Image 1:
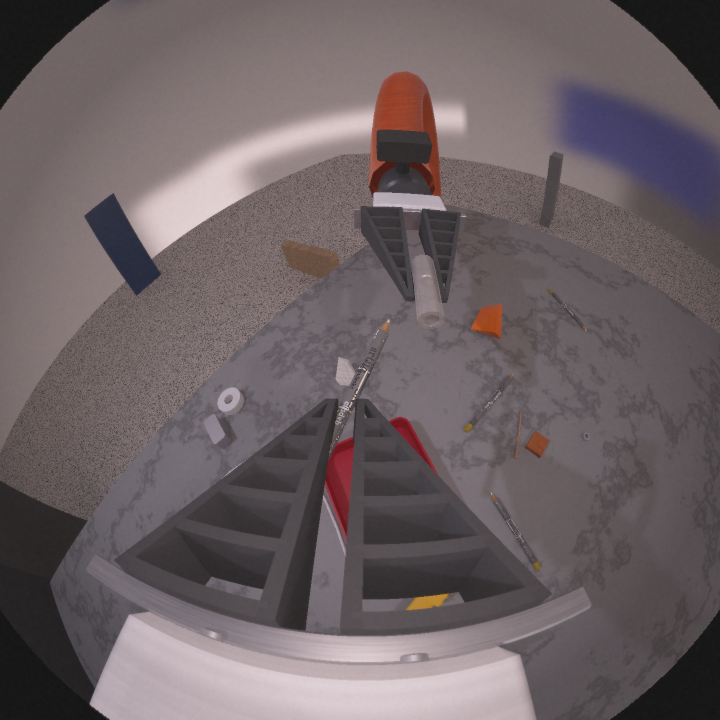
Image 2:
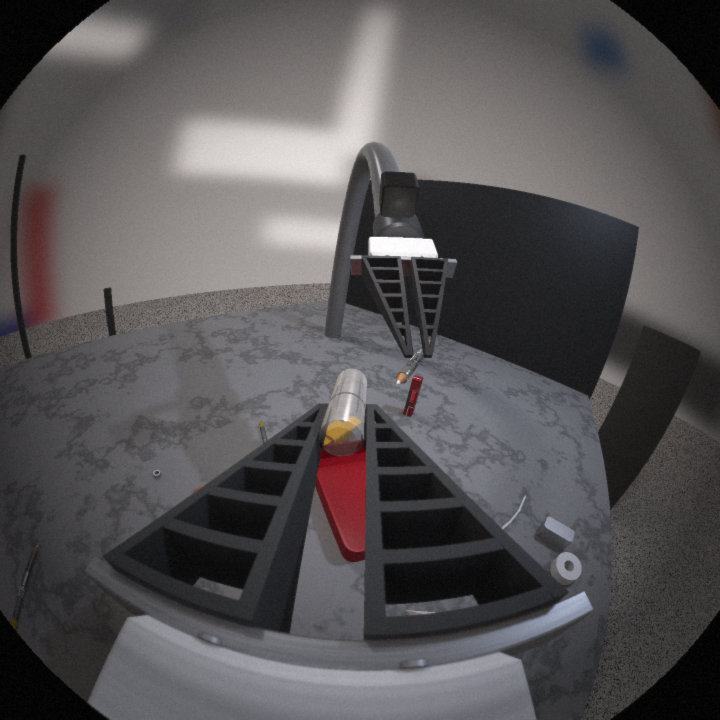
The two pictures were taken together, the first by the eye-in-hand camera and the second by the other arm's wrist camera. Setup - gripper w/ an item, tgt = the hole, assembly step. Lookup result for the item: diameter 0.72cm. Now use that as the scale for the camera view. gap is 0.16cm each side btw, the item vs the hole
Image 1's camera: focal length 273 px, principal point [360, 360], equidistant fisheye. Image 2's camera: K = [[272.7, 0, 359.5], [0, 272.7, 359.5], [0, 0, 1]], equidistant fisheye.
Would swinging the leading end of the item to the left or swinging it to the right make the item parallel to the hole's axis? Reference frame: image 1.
left

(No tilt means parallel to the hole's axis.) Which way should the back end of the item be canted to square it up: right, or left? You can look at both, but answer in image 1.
It should be canted right.
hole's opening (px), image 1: [431, 320]
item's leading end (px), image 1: [389, 320]
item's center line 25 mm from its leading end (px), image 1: [373, 353]
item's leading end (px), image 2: [397, 383]
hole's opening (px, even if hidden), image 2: [351, 382]
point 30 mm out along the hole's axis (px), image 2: [355, 365]
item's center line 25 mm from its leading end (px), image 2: [407, 370]
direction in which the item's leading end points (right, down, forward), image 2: [-0.40, 0.26, -0.88]
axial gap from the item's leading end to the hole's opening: 0.6 mm
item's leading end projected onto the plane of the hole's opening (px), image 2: [397, 384]
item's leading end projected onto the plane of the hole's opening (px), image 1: [389, 319]

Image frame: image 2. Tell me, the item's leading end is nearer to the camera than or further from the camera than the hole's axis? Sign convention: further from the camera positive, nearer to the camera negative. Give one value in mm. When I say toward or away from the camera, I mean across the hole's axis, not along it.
1.1
